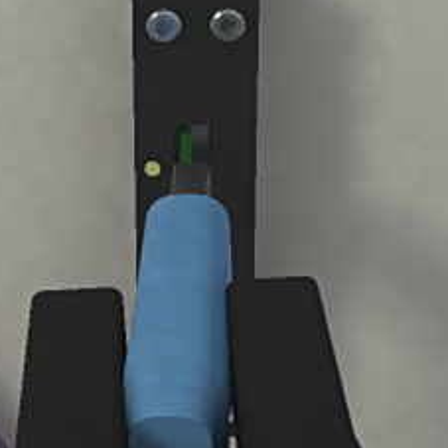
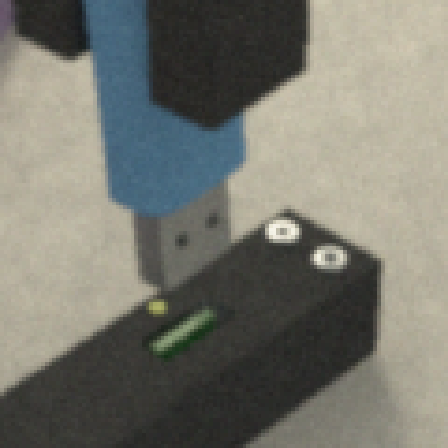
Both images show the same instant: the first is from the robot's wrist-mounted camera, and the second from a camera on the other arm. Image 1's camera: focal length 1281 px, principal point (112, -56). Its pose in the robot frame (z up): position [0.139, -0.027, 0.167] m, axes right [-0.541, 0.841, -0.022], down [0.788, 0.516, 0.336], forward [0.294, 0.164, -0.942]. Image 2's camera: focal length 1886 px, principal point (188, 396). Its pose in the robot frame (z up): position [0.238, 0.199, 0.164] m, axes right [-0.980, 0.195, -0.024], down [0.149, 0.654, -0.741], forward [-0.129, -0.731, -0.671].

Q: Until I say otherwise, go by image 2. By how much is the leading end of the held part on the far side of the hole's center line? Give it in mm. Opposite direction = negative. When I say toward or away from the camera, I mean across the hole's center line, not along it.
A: 0

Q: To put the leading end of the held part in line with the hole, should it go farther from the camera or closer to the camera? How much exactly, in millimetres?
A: 0 mm

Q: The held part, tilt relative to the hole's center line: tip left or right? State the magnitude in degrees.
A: 3° right

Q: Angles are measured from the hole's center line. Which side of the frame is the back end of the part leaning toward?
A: Left

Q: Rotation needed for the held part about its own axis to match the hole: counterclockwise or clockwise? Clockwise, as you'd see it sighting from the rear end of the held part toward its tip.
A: Clockwise

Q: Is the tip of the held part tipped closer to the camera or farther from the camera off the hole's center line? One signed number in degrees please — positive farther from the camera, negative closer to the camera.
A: -3

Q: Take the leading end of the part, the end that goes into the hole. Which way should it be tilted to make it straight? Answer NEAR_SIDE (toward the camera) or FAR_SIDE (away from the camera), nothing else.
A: FAR_SIDE

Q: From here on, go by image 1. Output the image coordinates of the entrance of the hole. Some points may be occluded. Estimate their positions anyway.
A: (192, 167)

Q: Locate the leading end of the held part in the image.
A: (194, 204)

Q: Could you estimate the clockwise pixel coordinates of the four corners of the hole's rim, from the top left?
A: (173, 125), (212, 125), (212, 208), (173, 209)

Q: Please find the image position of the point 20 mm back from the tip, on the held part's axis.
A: (186, 296)

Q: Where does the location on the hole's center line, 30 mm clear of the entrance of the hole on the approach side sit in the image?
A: (202, 301)

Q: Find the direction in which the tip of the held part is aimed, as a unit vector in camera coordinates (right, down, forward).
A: [0.10, -0.33, 0.94]

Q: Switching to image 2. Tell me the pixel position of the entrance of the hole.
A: (188, 328)

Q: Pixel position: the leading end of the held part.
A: (186, 264)

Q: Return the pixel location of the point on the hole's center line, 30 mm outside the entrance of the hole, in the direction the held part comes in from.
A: (181, 122)

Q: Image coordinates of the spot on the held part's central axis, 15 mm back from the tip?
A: (176, 156)

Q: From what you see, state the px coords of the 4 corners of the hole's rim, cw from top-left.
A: (136, 343), (209, 295), (239, 313), (166, 362)

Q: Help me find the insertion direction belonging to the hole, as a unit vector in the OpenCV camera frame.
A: [0.02, 0.74, 0.67]

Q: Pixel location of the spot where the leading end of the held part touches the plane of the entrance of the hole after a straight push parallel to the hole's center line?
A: (188, 326)

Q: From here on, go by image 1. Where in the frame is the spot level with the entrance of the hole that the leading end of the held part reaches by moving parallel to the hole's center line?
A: (191, 166)
